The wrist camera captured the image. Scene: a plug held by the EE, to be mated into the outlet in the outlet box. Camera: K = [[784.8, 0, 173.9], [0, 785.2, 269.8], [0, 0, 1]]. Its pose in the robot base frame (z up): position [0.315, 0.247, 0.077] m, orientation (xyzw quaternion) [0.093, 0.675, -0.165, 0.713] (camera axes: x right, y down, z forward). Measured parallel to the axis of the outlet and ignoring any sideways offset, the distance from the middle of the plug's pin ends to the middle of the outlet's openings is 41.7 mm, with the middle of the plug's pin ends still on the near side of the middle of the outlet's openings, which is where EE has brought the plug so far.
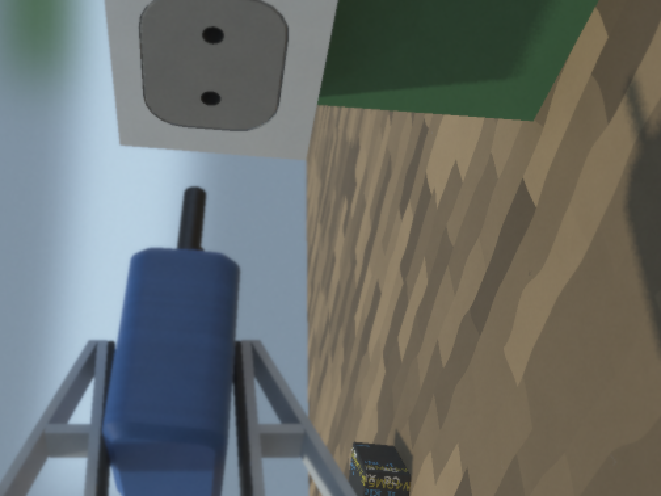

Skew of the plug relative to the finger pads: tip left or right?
Right
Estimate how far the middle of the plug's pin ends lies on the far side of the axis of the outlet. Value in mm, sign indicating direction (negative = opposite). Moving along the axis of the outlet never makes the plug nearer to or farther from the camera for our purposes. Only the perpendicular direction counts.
1.2
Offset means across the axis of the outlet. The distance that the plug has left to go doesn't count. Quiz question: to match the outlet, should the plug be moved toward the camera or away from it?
Toward it
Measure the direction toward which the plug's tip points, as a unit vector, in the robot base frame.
[0.20, -0.98, 0.01]
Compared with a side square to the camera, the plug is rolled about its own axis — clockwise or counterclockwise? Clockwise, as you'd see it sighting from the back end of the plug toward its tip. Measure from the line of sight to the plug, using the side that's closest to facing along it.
Counterclockwise
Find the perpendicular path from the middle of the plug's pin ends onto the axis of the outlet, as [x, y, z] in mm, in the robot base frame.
[-1.2, -0.2, 0.4]
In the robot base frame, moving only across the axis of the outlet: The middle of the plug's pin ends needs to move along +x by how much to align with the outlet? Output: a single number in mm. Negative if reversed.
-1.2
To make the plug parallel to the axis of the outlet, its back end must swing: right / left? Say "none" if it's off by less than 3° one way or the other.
none
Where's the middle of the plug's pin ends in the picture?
x=194, y=221
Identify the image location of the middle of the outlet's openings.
x=211, y=68
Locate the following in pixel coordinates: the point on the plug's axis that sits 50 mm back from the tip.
x=167, y=464
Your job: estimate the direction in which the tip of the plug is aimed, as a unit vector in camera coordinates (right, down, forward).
[0.11, -0.84, 0.54]
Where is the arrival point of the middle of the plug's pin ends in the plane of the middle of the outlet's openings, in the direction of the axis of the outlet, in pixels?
x=213, y=72
